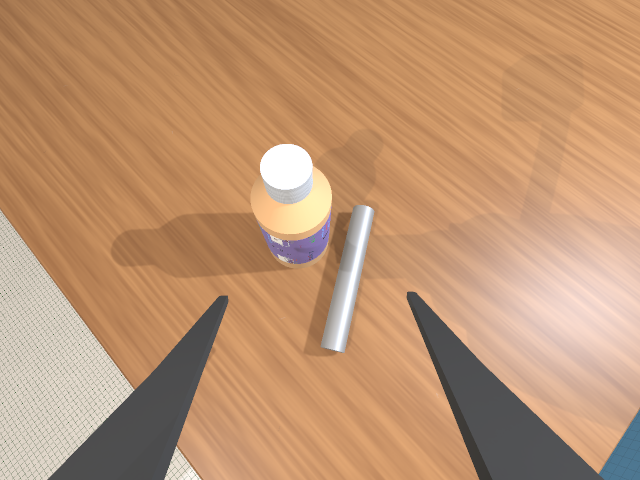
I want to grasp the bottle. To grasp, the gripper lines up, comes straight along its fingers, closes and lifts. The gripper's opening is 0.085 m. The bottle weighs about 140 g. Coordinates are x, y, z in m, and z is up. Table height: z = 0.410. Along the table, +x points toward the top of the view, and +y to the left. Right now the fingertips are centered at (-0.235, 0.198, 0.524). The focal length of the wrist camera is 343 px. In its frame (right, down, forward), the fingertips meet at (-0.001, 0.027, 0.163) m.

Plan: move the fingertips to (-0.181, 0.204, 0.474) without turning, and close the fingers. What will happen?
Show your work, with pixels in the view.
Open fingertips: (244, 229) and (372, 227)
Their height above the table: 0.064 m
Way in: clear.
The fingers overlap it by 0.017 m from their tips.
They meet a corner or a slope.
That's too steep for friction to hold.
Answer: It slips out as the fingers close.
